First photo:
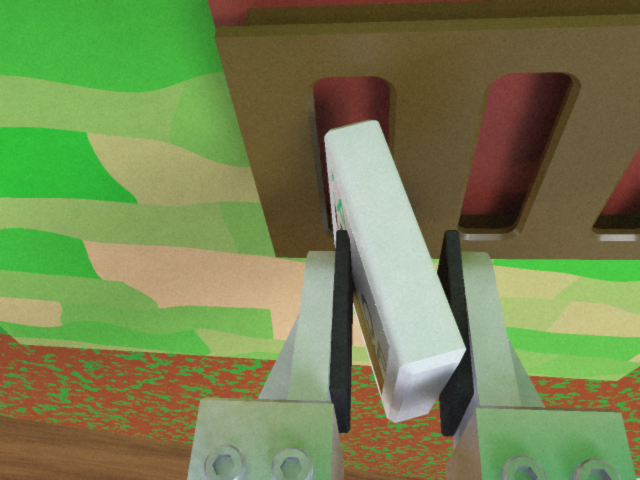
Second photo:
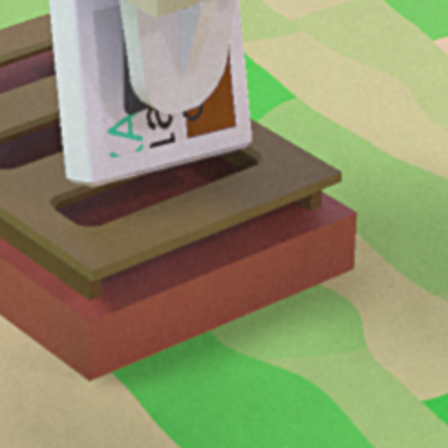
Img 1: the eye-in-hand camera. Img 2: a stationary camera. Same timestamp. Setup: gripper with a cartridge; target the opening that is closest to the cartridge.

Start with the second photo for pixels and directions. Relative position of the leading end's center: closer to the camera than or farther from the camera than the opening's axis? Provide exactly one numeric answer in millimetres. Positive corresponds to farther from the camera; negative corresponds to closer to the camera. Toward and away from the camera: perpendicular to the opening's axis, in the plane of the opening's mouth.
0
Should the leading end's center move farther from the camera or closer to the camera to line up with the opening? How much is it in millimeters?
0 mm
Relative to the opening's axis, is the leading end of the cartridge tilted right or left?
Right
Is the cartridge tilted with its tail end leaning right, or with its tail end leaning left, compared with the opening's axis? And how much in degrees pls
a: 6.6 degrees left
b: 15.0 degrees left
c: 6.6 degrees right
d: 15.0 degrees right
a
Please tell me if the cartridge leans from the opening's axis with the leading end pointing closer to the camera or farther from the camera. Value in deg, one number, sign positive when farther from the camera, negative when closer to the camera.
-16.9
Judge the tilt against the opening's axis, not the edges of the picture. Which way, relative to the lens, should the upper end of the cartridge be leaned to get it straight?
Toward the lens
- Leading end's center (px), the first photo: (351, 190)
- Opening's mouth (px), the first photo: (354, 173)
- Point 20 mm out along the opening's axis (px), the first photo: (351, 264)
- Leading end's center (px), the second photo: (161, 164)
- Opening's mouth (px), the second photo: (157, 180)
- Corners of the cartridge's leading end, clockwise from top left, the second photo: (73, 182), (226, 143), (246, 146), (92, 186)
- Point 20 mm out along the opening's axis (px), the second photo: (159, 93)
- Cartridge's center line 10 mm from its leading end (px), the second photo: (156, 116)
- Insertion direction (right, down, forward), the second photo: [0.01, 0.92, 0.40]
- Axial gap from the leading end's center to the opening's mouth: 4 mm
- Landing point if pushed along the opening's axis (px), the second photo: (160, 180)
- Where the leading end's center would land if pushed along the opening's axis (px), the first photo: (352, 174)
